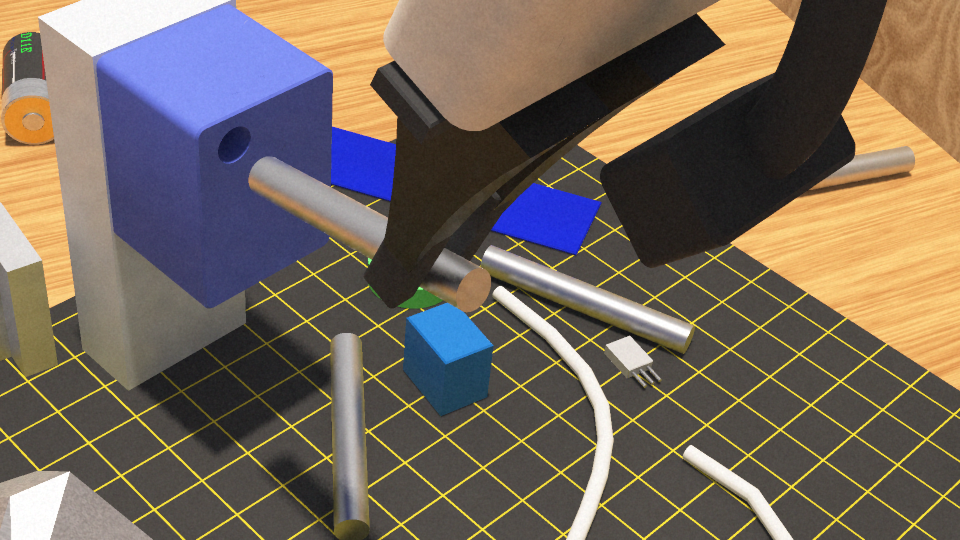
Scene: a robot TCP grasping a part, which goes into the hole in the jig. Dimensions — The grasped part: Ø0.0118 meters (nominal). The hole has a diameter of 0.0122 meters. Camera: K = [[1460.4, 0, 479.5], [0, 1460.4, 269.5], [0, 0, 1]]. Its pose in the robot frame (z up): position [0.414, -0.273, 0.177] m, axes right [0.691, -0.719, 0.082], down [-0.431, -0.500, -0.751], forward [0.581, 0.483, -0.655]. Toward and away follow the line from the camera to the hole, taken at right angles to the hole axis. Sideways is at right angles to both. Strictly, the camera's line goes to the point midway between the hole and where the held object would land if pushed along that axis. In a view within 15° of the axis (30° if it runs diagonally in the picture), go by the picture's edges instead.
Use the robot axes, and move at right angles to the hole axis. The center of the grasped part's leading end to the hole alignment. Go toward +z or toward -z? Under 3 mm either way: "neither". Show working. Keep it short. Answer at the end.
Move toward the bottom of the picture ≈ -2.0 mm, along [-0.77, 0.00, -0.64]
Move away from the viewer ≈ 1.5 mm, along [0.64, 0.00, -0.77]
z: -2.0 × -0.64 + 1.5 × -0.77 = 0.1 mm
Answer: neither

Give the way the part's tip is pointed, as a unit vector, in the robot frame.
[0.06, 0.98, -0.20]

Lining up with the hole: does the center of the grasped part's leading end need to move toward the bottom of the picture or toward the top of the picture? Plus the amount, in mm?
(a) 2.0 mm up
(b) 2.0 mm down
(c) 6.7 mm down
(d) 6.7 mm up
a

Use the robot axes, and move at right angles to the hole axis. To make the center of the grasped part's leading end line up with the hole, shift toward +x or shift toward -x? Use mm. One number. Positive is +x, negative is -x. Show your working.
Move toward the bottom of the picture ≈ -2.0 mm, along [-0.77, 0.00, -0.64]
Move away from the viewer ≈ 1.5 mm, along [0.64, 0.00, -0.77]
x: -2.0 × -0.77 + 1.5 × 0.64 = 2.5 mm
Answer: +2.5

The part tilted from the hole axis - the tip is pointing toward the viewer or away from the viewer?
Away

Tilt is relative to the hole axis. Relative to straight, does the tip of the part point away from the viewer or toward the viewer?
away

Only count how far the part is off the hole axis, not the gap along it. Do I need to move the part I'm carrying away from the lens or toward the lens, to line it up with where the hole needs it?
I need to move it away from the lens.

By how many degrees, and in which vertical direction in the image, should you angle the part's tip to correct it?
5° up

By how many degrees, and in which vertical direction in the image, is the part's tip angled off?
5° down
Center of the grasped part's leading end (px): (265, 175)
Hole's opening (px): (234, 145)
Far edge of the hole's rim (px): (245, 152)
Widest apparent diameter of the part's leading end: 41 px
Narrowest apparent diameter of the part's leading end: 31 px
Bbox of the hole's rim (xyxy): [218, 126, 250, 163]
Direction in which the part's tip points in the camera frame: [-0.68, -0.36, 0.64]
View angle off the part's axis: 41°
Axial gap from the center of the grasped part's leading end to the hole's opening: 17.0 mm
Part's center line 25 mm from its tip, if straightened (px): (324, 218)
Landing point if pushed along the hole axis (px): (227, 148)
